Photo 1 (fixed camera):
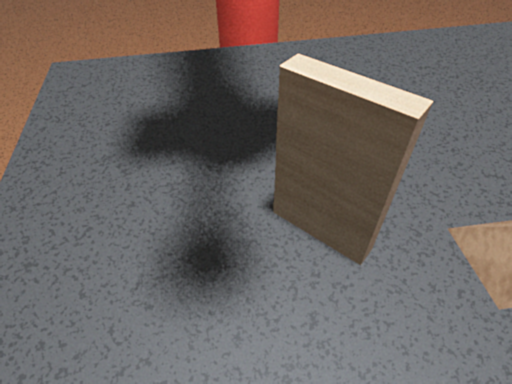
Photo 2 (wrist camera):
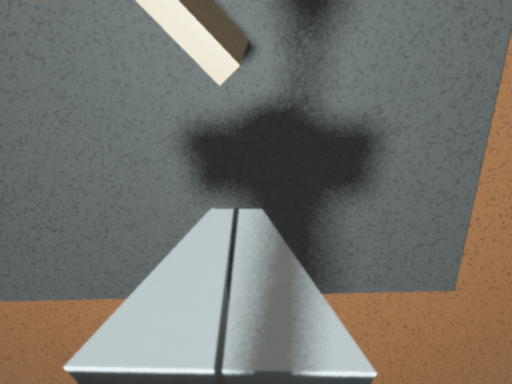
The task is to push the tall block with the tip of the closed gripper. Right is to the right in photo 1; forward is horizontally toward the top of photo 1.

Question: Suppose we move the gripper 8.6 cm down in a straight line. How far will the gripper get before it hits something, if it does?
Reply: All the way
